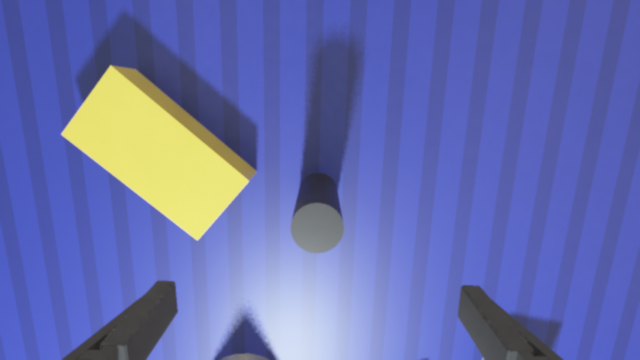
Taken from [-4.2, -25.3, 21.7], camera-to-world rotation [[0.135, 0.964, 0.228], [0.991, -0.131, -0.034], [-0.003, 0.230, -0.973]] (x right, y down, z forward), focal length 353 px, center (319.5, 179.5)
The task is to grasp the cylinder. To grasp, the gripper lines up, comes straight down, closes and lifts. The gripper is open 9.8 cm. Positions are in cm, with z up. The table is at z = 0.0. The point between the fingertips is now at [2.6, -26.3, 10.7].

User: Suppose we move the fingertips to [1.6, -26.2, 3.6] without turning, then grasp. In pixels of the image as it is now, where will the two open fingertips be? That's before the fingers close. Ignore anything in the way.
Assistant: [227, 208] and [409, 210]

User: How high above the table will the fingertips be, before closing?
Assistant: 3.6 cm

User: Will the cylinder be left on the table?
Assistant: No.

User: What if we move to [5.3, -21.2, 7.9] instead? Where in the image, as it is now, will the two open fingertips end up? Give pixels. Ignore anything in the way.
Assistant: [330, 302] and [554, 305]

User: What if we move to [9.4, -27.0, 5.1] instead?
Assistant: [233, 352] and [413, 355]

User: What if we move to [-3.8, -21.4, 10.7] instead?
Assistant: [289, 91] and [613, 95]
